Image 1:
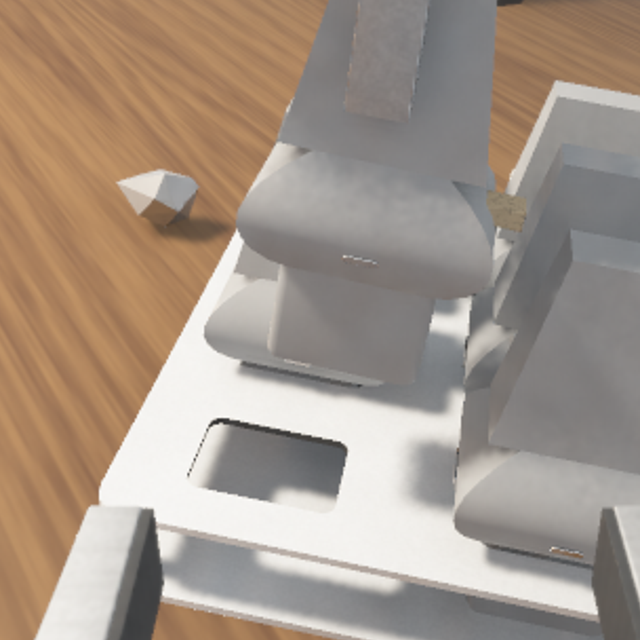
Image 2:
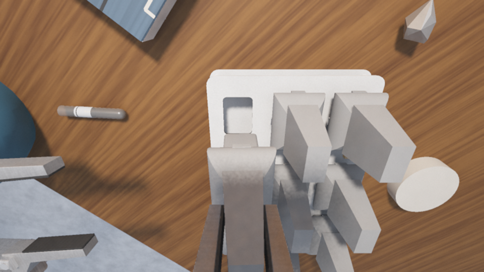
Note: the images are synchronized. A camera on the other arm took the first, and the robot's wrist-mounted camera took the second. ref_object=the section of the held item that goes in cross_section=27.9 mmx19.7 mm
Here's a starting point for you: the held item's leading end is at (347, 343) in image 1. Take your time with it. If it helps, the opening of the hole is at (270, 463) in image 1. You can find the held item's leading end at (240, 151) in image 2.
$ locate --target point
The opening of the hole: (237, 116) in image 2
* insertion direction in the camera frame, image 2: [0.00, -0.47, 0.88]
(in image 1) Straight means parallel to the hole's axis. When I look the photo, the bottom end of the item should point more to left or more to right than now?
right
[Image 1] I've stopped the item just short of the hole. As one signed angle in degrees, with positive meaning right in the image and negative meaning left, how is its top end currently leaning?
2°
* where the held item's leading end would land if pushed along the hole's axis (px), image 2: (240, 130)
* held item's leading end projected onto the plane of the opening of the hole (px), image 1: (326, 467)
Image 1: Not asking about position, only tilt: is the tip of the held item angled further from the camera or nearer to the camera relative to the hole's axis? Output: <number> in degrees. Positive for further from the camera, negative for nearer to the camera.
-1
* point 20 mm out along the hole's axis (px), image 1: (280, 382)
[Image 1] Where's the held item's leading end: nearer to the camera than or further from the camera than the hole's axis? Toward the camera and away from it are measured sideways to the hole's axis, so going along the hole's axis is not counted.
further
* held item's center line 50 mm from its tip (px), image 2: (243, 214)
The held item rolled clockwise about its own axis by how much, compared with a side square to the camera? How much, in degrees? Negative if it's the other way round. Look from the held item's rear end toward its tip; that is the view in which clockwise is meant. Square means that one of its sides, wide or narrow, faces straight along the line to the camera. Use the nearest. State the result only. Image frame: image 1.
2
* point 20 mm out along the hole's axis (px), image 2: (237, 128)
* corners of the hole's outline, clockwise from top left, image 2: (222, 97), (252, 97), (252, 134), (224, 134)
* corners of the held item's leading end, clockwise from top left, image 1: (288, 303), (420, 332), (411, 387), (268, 355)
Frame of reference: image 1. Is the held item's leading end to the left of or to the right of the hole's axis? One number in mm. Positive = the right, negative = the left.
11.4
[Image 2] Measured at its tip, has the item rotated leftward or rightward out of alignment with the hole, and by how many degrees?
Leftward, 2°
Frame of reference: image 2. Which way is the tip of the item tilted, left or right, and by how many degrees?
Left, 2 degrees
